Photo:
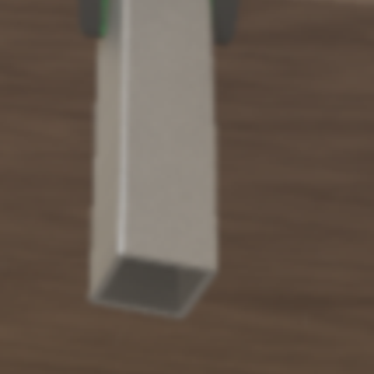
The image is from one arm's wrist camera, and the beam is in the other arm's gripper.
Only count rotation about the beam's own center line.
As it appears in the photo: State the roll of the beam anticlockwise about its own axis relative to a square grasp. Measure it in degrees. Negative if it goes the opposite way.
-14
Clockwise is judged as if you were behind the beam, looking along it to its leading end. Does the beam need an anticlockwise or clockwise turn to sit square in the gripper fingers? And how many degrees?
Clockwise, 14°
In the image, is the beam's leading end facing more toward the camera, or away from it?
Toward
